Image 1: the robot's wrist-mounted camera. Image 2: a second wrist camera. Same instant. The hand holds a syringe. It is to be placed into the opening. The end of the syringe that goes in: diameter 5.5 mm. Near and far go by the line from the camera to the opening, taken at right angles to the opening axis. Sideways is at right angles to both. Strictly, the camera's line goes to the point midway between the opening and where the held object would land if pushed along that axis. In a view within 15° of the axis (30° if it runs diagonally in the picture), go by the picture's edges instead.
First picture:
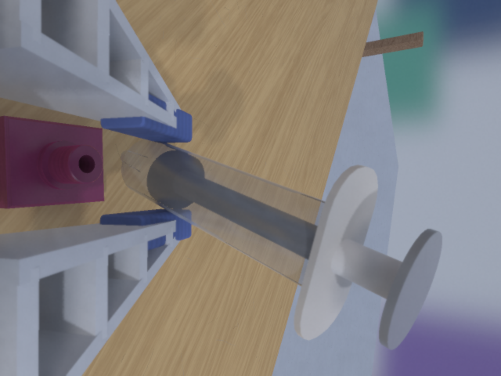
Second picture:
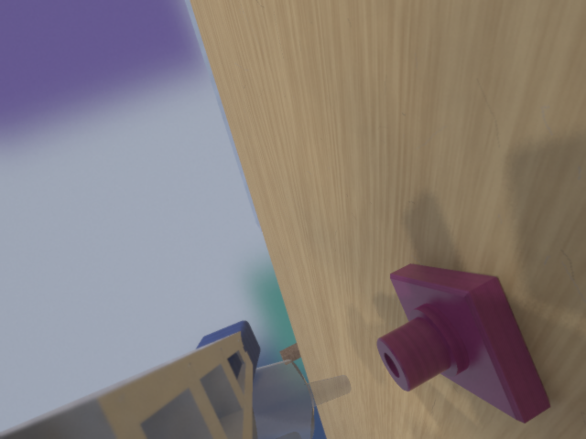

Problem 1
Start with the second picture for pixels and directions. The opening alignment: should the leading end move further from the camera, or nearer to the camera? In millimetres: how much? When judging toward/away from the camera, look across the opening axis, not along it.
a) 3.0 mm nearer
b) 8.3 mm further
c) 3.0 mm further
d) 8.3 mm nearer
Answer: d
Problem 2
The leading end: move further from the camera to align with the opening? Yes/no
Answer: No
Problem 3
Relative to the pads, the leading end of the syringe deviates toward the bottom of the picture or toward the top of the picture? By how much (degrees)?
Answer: 17 degrees down
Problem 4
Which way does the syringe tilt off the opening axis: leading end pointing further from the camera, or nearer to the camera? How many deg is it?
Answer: 18 degrees further
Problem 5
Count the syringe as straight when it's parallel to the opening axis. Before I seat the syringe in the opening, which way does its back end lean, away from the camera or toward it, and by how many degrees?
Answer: Toward the camera, by 18 degrees.
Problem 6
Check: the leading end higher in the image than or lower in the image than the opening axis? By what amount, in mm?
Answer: 1.3 mm higher
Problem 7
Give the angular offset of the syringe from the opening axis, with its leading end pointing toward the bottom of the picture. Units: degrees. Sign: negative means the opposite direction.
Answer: 10
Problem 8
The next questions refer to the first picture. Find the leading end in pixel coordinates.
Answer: (126, 156)
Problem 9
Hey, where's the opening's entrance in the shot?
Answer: (86, 164)
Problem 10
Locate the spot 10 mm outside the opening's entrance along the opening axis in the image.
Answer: (106, 163)
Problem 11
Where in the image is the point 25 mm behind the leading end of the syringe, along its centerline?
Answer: (168, 175)
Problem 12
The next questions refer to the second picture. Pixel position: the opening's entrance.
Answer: (391, 365)
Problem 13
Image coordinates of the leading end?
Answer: (346, 383)
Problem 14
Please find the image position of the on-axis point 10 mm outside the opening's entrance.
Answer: (355, 385)
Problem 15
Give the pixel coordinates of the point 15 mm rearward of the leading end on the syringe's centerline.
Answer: (291, 400)
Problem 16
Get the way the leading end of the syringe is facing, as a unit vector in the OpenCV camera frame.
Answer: [0.91, -0.12, 0.39]
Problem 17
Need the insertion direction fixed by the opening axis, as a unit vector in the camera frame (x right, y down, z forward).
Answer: [0.89, -0.41, 0.20]
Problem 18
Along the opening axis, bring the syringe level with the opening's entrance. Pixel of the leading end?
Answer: (381, 364)
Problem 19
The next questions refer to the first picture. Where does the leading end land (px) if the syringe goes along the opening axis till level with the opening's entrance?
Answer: (106, 157)
